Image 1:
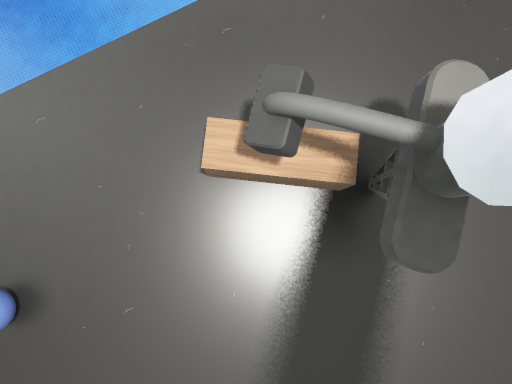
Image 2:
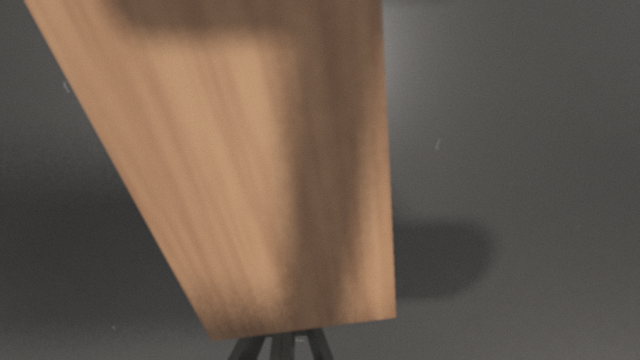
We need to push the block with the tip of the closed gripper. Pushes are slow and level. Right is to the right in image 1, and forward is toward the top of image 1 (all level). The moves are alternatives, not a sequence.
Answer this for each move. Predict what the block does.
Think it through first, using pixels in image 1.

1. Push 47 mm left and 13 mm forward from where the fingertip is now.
Center of mass: (278, 156)
Path: (374, 184) to (328, 172)
Looking along the push, its line passes 3 mm right of the center of mass.
That leaves almost no lever to turn it.
Answer: It slides along with almost no turn.

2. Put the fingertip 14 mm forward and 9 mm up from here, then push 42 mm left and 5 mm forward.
Center of mass: (278, 156)
Path: (377, 169) to (335, 164)
Looking along the push, its line passes 1 mm right of the center of mass.
That leaves almost no lever to turn it.
Answer: It slides along with almost no turn.

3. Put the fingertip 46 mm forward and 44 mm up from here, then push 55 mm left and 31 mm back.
Center of mass: (278, 156)
Path: (390, 128) to (330, 162)
Looking along the push, its line passes 30 mm left of the center of mass.
Pushing on the left turns it clockwise.
Answer: It slides, and turns clockwise by about 10° (seen from above).

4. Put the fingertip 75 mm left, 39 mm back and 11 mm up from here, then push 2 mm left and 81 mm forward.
Center of mass: (278, 156)
Path: (303, 222) to (300, 140)
Looking along the push, its line passes 23 mm right of the center of mass.
Pushing on the right turns it counterclockwise.
Answer: It slides, and turns counterclockwise by about 40° (seen from above).

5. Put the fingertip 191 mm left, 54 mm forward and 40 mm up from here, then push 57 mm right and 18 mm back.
Center of mass: (278, 156)
Path: (178, 120) to (240, 140)
The line of the push goes through the center of mass.
That leaves almost no lever to turn it.
Answer: It slides along with almost no turn.
